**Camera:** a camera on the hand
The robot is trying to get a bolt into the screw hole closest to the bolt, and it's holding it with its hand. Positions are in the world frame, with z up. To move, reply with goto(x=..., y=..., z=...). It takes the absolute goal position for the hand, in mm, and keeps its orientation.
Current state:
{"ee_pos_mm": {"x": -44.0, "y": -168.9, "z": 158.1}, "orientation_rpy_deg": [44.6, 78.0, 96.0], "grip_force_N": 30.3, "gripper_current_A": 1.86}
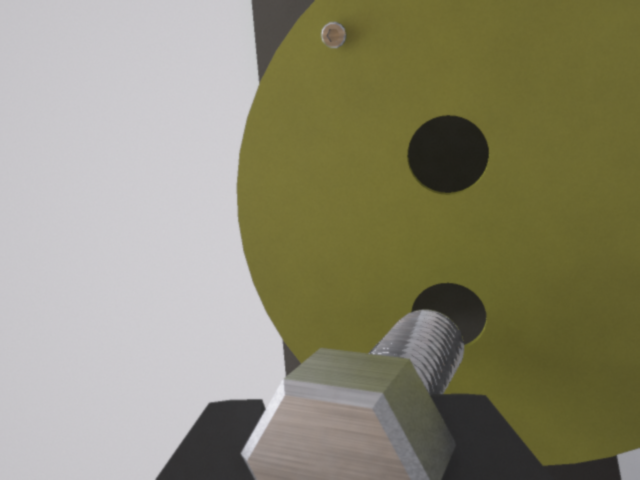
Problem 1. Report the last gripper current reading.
1.86 A
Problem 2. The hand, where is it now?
{"x": -44.0, "y": -168.9, "z": 158.1}
